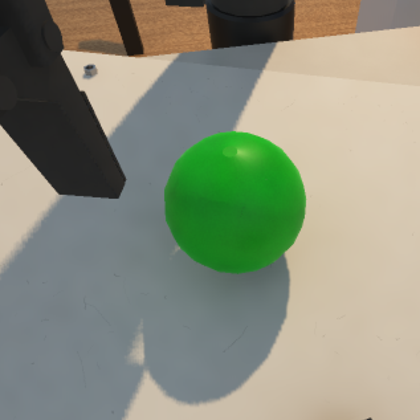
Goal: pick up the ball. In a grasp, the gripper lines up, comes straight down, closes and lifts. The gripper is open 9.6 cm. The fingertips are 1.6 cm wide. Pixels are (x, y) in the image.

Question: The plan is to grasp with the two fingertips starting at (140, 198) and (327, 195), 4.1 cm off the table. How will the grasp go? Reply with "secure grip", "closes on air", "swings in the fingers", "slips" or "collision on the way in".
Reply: secure grip
